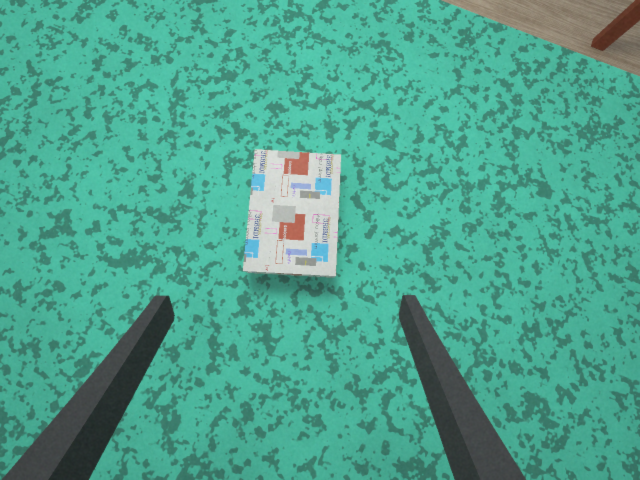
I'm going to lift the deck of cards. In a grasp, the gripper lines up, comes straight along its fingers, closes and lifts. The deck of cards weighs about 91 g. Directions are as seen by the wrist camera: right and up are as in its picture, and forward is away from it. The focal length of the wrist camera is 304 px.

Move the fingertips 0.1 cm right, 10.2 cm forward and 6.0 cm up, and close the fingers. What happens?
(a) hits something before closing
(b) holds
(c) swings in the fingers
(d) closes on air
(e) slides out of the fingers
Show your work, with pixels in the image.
Open fingertips: (238, 198) and (367, 199)
Their height above the table: 1.1 cm
Way in: clear.
The fingers overlap it by 1.6 cm from their tips.
Width at the pads: 6.6 cm
Once gripped, the pads press on it head-on.
Weight: about 91 g
Center of mass: (294, 213)
The pads can hold that.
Answer: b
